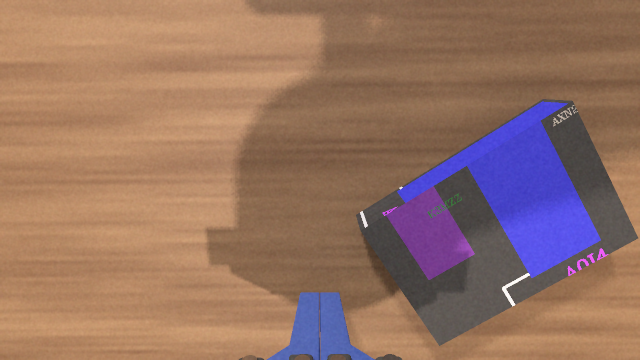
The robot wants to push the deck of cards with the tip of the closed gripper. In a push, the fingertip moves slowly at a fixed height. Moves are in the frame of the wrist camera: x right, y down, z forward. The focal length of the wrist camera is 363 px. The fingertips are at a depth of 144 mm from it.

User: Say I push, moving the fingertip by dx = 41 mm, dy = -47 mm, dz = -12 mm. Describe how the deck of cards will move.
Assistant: It slides, and turns clockwise by about 30° (seen from above).

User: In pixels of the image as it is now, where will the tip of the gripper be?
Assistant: [431, 189]
